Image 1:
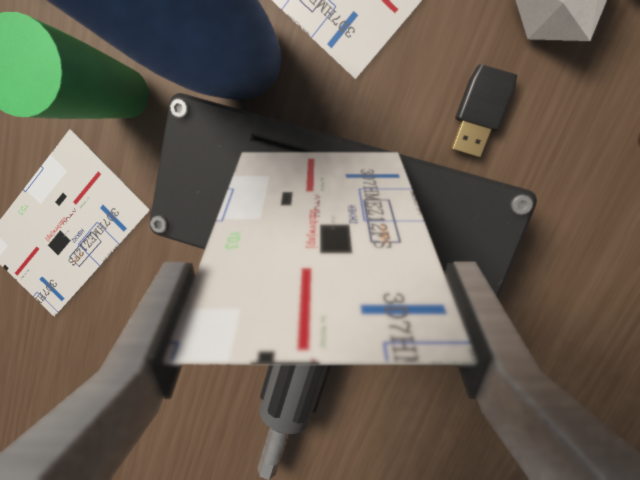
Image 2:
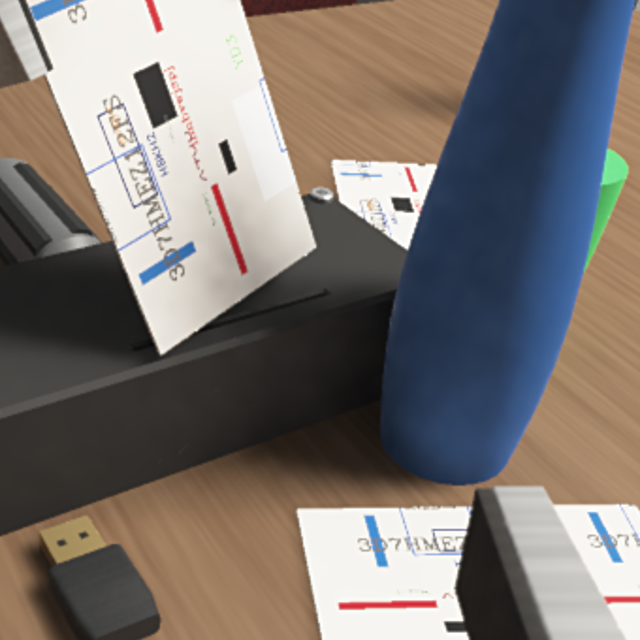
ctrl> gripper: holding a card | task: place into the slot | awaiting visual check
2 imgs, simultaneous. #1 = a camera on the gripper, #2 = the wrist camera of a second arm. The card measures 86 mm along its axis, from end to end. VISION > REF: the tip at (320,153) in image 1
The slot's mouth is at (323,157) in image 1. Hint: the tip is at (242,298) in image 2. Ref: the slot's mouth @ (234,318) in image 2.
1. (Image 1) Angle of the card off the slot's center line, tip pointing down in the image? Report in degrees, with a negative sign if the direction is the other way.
-24
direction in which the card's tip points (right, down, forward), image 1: [0.00, -0.60, 0.80]
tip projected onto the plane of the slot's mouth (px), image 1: (322,153)
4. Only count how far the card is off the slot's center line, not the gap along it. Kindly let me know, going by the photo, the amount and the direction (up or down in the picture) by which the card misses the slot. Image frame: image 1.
Up, 1.5 mm
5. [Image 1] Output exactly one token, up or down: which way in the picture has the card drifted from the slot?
up
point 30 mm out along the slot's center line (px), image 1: (310,158)
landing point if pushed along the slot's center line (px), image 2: (240,320)
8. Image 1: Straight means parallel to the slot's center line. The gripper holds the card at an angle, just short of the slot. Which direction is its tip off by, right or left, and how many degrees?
Left, 7 degrees
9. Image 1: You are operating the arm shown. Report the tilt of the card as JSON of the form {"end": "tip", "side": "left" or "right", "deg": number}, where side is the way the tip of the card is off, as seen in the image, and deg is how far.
{"end": "tip", "side": "left", "deg": 7}
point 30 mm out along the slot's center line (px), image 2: (243,205)
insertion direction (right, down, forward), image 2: [-0.05, 0.76, 0.65]
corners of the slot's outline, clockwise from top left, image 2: (134,345), (321,290), (325,293), (137,348)
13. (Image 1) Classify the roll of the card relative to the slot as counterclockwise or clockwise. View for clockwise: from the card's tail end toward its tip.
counterclockwise
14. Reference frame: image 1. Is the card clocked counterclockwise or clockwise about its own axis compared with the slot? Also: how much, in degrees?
counterclockwise, 14°
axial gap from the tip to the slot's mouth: 6.1 mm
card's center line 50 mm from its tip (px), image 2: (167,90)
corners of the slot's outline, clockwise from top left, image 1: (254,135), (395,175), (394,180), (253,140)
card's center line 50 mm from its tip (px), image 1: (320,239)
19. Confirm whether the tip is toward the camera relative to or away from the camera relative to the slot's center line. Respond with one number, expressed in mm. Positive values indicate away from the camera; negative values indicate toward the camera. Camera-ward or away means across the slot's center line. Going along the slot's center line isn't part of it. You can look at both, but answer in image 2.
-0.5
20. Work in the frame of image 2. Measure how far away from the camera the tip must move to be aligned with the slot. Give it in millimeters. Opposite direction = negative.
0.5
